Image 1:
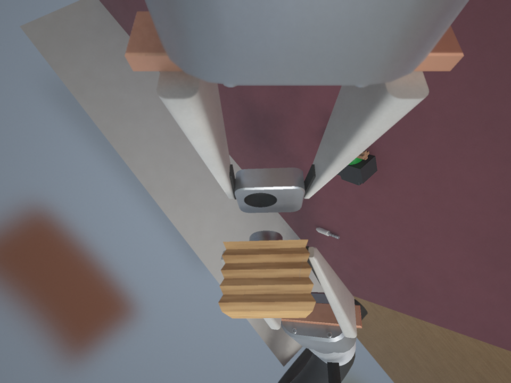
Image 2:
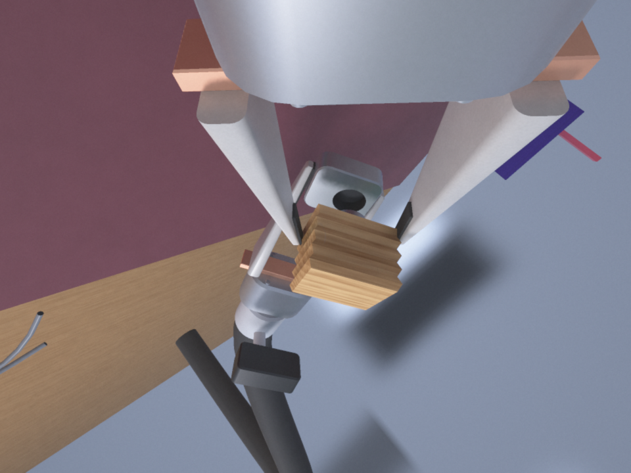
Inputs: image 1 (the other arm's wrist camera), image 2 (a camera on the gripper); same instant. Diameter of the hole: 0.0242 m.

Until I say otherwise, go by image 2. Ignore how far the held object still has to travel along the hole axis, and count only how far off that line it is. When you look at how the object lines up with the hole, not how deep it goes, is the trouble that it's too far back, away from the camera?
No
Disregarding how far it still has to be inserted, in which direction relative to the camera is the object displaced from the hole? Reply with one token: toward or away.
toward
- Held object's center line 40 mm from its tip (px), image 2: x=343, y=276
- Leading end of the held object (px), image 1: x=265, y=236
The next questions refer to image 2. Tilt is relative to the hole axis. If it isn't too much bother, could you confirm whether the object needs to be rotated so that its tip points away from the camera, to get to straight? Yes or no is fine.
Yes
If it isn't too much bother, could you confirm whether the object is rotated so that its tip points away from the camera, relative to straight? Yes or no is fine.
No
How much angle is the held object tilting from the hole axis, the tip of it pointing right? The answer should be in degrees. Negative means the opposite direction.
+3
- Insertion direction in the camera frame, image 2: [0.09, -0.80, 0.59]
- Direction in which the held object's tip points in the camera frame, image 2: [0.14, -0.84, 0.53]
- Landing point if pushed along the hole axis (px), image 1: x=265, y=204
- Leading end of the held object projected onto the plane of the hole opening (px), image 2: x=349, y=193
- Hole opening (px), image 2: x=349, y=201
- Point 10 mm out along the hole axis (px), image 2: x=348, y=211
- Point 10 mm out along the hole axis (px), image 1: x=260, y=213
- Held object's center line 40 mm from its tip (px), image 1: x=267, y=298
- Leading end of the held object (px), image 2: x=348, y=220
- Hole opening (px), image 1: x=260, y=200
